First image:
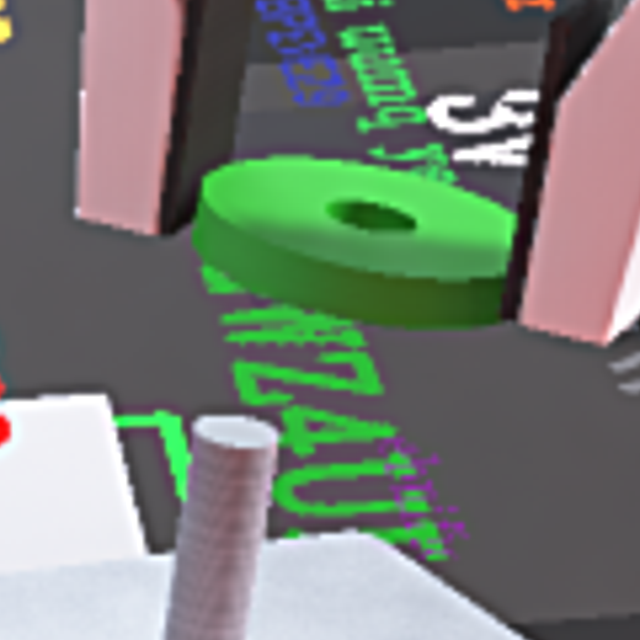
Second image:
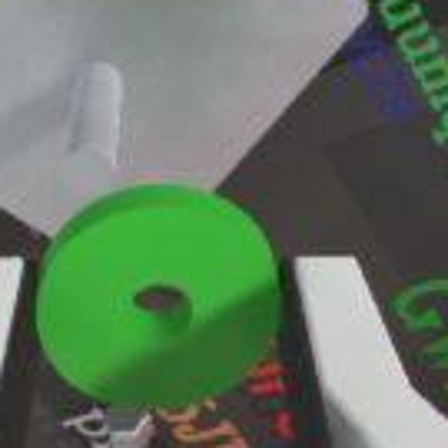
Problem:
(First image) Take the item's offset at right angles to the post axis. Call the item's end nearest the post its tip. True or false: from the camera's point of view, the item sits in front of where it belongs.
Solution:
True

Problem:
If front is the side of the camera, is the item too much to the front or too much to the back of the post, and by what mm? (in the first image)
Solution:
Too much to the front, 7.6 mm.

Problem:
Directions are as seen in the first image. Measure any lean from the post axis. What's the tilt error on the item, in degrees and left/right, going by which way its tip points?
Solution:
3° left

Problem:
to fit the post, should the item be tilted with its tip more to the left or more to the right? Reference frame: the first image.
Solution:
right

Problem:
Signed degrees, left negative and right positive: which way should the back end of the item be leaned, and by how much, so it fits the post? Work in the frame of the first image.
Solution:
-3°

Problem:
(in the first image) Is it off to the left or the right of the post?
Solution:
right

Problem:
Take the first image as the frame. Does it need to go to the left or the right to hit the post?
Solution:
left
